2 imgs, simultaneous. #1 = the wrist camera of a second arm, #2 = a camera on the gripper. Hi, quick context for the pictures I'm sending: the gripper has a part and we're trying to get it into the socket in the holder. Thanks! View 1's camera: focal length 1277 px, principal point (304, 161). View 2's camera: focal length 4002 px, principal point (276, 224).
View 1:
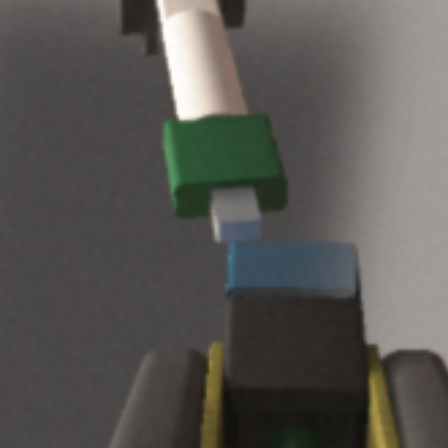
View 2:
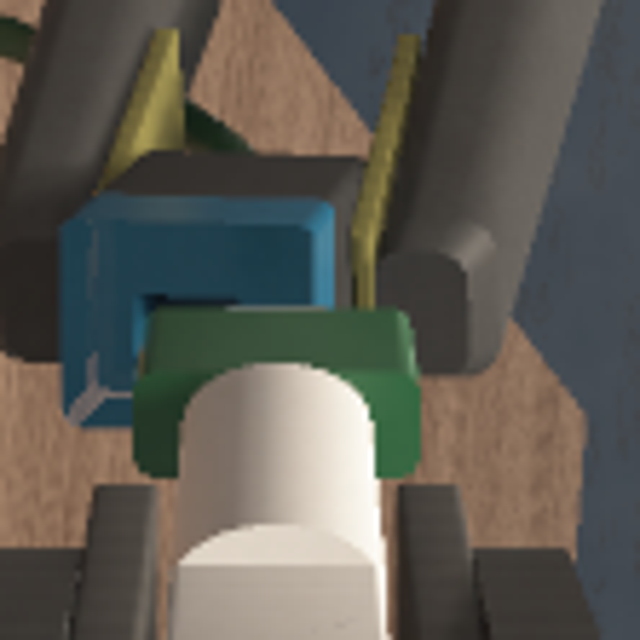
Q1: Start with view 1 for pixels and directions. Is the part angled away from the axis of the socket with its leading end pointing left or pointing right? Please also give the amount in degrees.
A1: Right, 9°

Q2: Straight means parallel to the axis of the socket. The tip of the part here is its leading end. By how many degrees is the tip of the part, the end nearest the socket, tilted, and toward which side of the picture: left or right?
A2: 9° to the right

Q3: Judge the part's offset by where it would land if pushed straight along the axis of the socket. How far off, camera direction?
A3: 1.7 mm too close to the camera.

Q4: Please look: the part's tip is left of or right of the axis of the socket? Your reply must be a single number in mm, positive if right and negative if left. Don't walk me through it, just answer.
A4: -6.1

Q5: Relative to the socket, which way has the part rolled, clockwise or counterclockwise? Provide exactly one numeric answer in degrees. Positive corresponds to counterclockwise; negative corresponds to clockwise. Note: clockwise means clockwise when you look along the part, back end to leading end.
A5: 0
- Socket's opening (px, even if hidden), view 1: (292, 283)
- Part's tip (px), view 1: (239, 231)
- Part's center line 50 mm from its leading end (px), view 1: (193, 27)
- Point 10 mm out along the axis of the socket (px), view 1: (291, 229)
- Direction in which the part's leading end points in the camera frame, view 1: [0.18, 0.55, -0.81]
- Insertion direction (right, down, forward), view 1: [0.02, 0.56, -0.83]
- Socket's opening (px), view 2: (187, 327)
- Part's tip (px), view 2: (276, 329)
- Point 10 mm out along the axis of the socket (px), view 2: (153, 367)
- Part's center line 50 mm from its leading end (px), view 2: (276, 598)
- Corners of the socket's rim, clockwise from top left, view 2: (134, 294), (240, 297), (240, 361), (134, 357)
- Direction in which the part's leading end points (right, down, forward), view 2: [0.00, -0.19, 0.98]
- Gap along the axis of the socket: 7.3 mm
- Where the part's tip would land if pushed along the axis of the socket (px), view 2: (297, 301)
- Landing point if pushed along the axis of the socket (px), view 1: (237, 271)
